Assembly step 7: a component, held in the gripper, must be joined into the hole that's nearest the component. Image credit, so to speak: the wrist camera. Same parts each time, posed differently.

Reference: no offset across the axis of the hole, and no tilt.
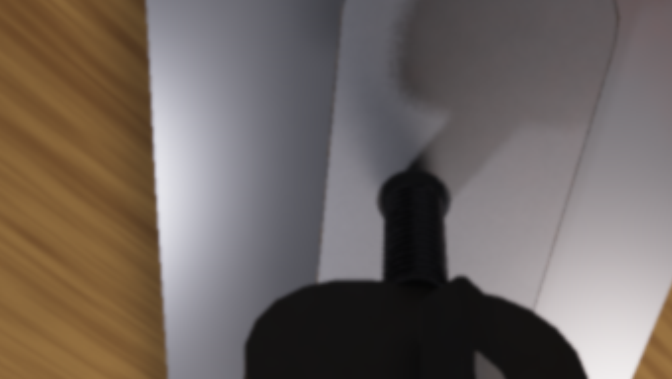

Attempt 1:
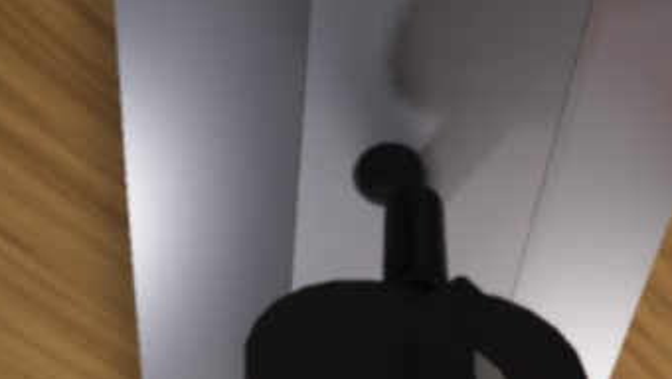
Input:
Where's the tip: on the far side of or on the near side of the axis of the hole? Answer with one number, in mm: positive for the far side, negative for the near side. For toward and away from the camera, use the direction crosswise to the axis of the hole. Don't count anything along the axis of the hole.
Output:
5
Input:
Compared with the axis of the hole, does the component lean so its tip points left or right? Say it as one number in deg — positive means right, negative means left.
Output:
2
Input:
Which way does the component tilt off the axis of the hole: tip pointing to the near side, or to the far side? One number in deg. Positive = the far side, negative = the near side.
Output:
-1
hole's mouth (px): (390, 175)
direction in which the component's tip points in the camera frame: [0.00, -0.64, 0.77]
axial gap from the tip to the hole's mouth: 2 mm

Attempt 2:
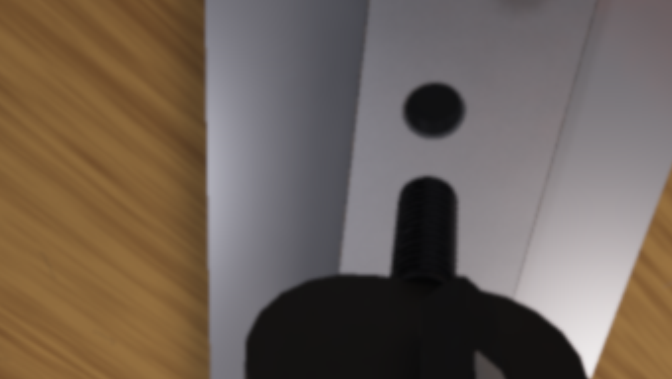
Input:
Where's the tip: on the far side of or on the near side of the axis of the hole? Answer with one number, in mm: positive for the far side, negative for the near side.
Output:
-1
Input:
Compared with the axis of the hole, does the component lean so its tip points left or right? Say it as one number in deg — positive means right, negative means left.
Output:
3
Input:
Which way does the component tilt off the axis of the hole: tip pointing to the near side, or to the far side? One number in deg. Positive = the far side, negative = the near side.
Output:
-2
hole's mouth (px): (434, 111)
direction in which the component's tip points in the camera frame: [0.06, -0.67, 0.74]
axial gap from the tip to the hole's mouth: 32 mm
